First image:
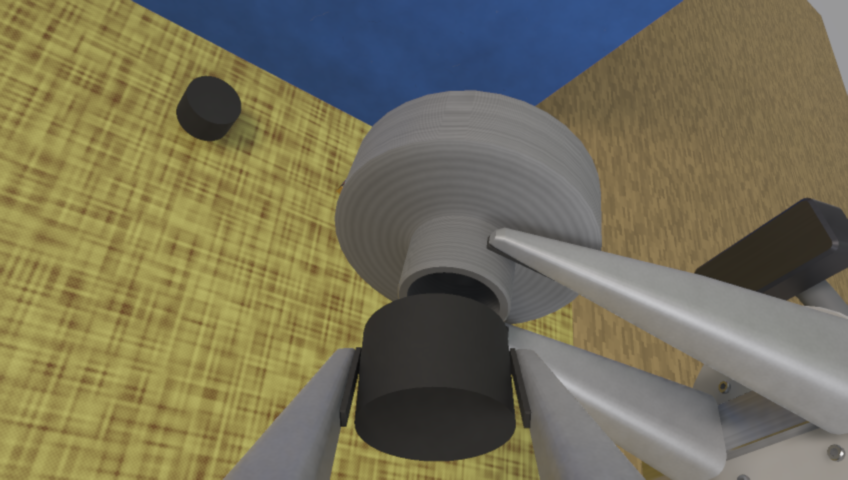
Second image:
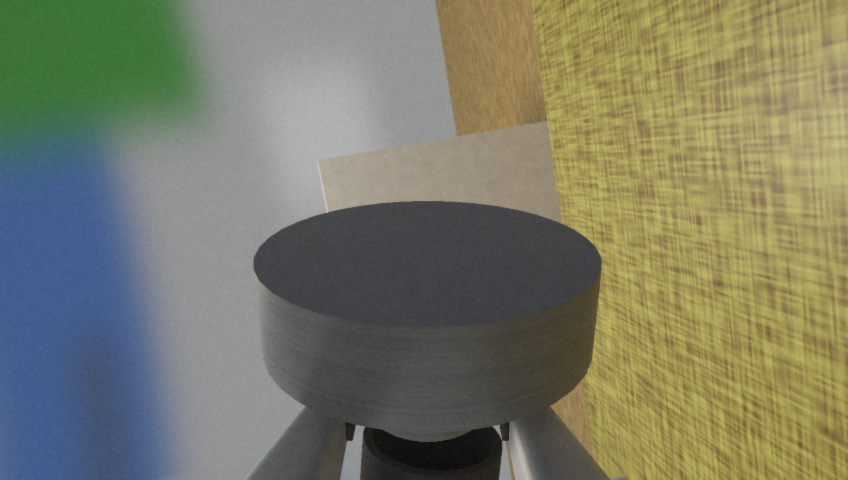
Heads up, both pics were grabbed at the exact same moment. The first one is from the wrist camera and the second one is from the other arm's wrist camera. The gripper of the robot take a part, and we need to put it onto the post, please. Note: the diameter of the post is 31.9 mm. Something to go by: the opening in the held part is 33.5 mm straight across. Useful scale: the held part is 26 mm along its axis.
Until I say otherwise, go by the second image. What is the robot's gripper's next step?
Tilt the part's rear end 4.7 degrees right and 8.4 degrees to the far side, pivoting on its leading end. Shift the part 1.4 mm left and 2.5 mm to the near side. Then push it straight on.
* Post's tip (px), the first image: (452, 303)
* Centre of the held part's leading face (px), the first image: (435, 337)
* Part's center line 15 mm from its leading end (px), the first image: (435, 387)
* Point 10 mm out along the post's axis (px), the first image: (447, 332)
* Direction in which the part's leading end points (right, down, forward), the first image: [0.01, -0.73, 0.68]
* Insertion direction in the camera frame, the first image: [0.18, -0.72, 0.67]
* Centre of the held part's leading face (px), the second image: (432, 435)
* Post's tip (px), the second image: (427, 403)
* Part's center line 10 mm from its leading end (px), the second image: (429, 468)
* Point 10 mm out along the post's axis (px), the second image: (427, 435)
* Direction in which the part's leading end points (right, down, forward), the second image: [0.08, -0.98, -0.20]
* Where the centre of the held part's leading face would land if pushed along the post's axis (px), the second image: (433, 398)
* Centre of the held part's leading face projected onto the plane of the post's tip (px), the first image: (442, 301)
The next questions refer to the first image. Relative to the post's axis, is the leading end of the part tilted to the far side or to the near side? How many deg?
1.2 degrees to the far side
